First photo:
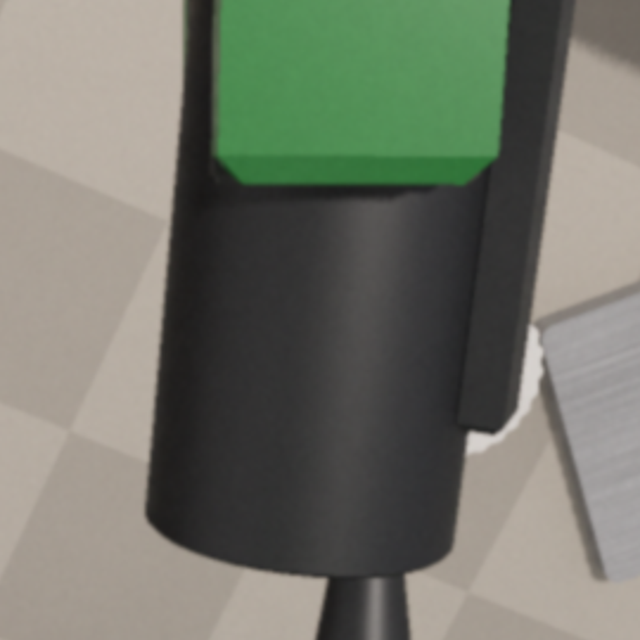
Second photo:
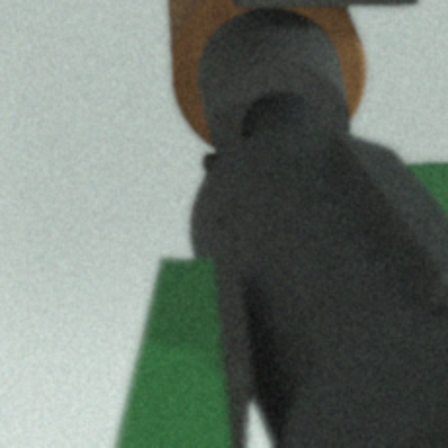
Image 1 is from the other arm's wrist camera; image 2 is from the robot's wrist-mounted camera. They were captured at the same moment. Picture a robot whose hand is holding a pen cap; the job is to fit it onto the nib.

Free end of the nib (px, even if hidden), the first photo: [367, 570]
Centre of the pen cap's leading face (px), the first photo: [297, 530]
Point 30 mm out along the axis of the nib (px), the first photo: [396, 48]
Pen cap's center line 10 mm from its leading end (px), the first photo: [315, 363]
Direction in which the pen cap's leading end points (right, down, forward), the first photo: [-0.06, 0.96, 0.29]
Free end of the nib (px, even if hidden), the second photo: [289, 168]
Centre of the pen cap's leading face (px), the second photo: [289, 222]
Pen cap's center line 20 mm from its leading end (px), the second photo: [344, 318]
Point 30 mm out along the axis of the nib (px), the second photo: [324, 325]
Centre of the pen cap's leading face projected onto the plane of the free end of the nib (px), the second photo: [287, 212]
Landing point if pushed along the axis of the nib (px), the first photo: [295, 568]
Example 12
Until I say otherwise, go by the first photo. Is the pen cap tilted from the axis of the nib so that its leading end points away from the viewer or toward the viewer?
Away
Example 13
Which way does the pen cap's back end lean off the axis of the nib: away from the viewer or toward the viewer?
Toward
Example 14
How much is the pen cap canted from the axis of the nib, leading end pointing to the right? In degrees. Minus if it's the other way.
-3.5
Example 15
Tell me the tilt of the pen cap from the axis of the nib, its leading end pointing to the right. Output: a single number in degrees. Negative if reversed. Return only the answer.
-3.5
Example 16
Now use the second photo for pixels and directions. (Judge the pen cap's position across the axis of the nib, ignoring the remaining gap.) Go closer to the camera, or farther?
Closer.
